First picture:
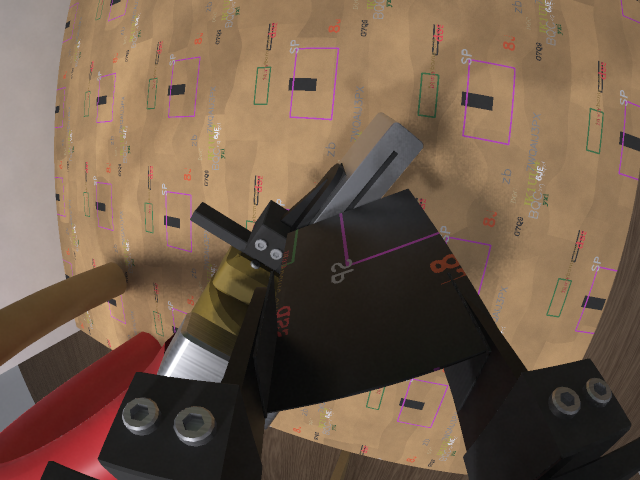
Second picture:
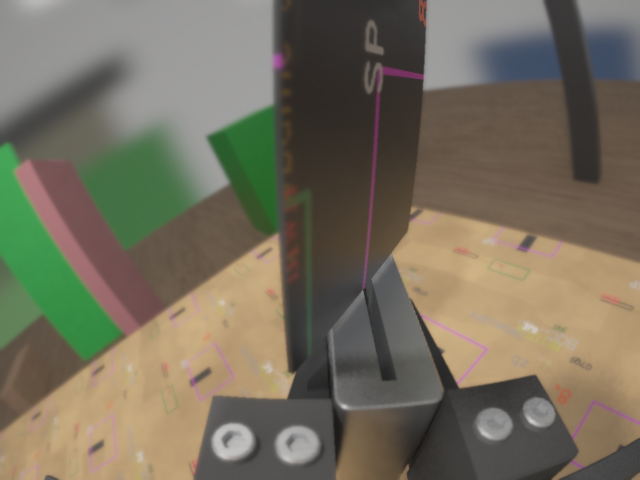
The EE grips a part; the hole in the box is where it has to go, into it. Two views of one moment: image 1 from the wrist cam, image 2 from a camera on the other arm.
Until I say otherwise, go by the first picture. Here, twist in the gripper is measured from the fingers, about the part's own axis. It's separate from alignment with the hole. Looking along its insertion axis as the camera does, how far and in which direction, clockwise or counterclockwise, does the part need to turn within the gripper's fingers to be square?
It needs to turn 24° clockwise in the fingers.
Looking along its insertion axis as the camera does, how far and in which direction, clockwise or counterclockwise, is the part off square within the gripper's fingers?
It's 24° counterclockwise off square in the fingers.
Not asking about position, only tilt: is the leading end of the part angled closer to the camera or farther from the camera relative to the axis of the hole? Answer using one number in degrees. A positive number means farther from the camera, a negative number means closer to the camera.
0
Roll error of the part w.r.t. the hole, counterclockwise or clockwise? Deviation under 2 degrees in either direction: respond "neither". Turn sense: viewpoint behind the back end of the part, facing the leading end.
clockwise
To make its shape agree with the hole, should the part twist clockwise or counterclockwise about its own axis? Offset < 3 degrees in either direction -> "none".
counterclockwise
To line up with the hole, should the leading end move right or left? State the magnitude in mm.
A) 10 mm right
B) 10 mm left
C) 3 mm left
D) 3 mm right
D
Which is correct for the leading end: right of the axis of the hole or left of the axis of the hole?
left
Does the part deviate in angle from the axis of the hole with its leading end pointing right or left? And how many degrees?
0 degrees
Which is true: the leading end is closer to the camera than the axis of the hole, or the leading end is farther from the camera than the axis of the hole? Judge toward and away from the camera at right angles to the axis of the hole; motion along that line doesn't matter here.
farther
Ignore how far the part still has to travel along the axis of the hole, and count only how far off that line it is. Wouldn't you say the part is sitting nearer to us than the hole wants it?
No
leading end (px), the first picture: [347, 211]
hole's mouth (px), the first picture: [353, 204]
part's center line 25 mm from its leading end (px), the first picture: [352, 240]
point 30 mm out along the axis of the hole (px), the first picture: [361, 238]
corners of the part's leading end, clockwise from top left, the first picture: [290, 232], [405, 189], [405, 191], [291, 233]
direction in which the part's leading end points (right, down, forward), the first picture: [0.00, -0.48, 0.88]
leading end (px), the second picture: [366, 282]
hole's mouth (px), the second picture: [365, 276]
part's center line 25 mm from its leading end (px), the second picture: [377, 159]
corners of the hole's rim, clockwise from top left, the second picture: [347, 221], [355, 221], [397, 379], [382, 380]
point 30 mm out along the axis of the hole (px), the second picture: [376, 133]
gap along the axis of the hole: 1 mm
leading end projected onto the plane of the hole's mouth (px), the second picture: [366, 286]
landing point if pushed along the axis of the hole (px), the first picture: [347, 210]
